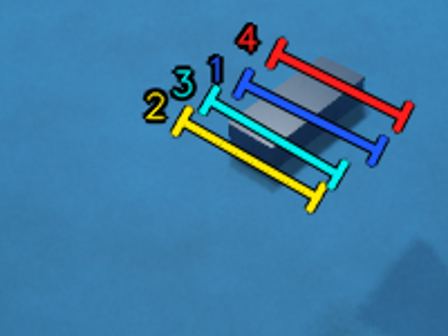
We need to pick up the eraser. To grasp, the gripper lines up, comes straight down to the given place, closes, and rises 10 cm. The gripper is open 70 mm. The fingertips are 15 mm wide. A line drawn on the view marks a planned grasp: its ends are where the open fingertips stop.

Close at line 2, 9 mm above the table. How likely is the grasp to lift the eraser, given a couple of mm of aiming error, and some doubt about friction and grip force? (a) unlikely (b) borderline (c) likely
a
